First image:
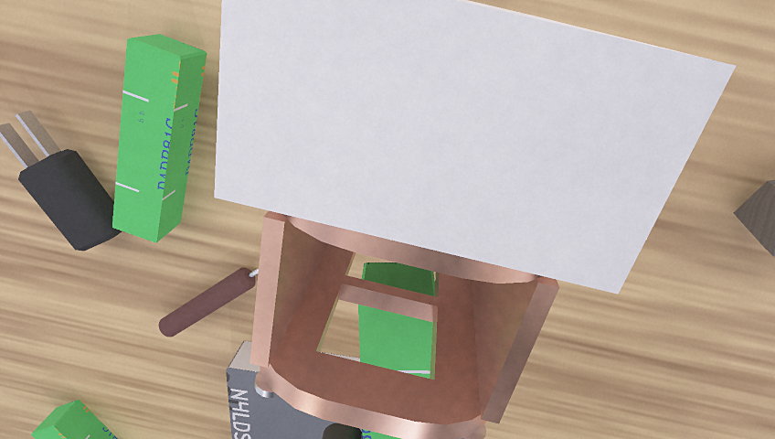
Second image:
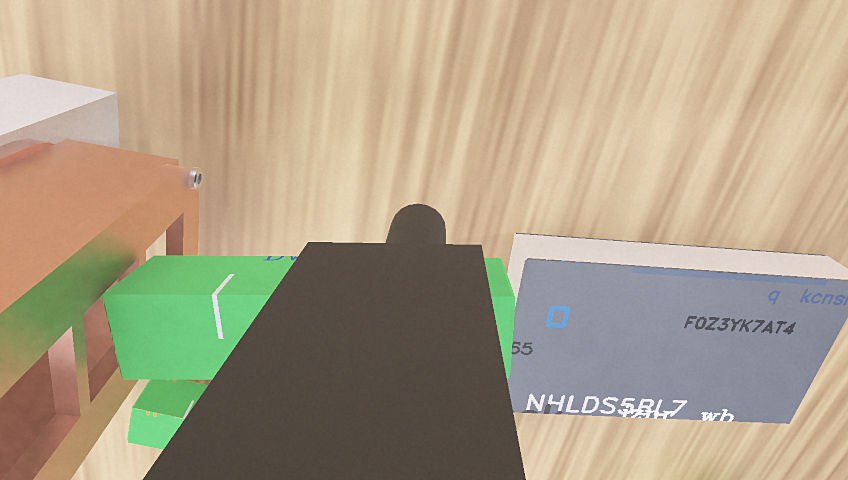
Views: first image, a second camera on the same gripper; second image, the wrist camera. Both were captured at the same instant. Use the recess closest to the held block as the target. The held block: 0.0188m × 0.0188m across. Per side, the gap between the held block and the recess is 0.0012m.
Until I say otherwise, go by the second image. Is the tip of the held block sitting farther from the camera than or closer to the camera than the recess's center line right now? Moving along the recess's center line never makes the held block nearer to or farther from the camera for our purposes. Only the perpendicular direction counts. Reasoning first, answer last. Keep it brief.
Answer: The second image: tip at (135, 314), recess at (115, 327)
The first image: tip at (398, 278), recess at (392, 276)
Let g be the gap along the axis, d the offset away from the second image's camera, and s the offset downward in the second image
s ≈ -3.1 mm
In the second image it looks 2.8 mm out along the axis: 0.93 g + 0.37 d = 2.8
In the first image it looks 0.3 mm out along the axis: 0.84 g - 0.42 d + 0.36 s = 0.3
Solving: g = 2.4 mm, d = 1.5 mm
Answer: farther
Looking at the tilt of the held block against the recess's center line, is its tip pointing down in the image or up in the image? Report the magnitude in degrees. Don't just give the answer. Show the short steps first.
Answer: Tip at (135, 314)
50 mm back along its center line: (373, 315)
If it were straight, that would be at (371, 348)
The difference has a component of 31.2 px up in the image
At about 4.71 px/mm, that's 31.2 / 4.71 = 6.6 mm
Its back end leans asin(6.6 / 50) = 8° that way, so its tip points down in the image
Answer: 8 degrees down
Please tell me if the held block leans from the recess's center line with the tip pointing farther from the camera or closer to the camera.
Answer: farther
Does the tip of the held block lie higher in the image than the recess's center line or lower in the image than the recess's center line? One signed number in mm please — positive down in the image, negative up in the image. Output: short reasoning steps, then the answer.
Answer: Tip at (135, 314), recess at (115, 327)
Gap along the axis ≈ 2.4 mm
Pushed straight in, it lands at (123, 312)
Its miss has a component of 15.7 px up in the image
Scale that way ≈ 5.02 px/mm
Offset = 15.7 / 5.02 = 3.1 mm
Answer: -3.1
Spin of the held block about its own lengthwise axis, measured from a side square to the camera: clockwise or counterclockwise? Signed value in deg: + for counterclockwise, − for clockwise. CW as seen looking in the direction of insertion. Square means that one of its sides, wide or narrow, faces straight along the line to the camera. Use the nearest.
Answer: 29
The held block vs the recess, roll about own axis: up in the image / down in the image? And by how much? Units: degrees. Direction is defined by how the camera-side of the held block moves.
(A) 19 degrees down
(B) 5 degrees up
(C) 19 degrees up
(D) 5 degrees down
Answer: B
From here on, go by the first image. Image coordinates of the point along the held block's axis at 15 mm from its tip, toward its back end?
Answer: (397, 327)
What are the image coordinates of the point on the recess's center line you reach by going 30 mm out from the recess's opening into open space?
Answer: (370, 365)
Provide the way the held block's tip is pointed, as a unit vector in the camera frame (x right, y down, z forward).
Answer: [0.00, -0.92, -0.38]
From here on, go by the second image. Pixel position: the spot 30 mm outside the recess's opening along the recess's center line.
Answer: (265, 348)
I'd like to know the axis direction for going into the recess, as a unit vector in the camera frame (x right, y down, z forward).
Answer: [-0.98, -0.17, -0.14]
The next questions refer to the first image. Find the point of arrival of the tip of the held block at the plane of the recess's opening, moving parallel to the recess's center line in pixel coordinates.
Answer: (399, 270)
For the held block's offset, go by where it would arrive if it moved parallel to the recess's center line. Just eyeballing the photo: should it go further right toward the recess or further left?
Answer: It should go further left.
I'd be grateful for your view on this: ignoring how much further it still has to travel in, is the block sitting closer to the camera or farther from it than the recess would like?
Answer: farther
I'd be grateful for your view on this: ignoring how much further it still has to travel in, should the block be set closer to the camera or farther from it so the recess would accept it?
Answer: closer
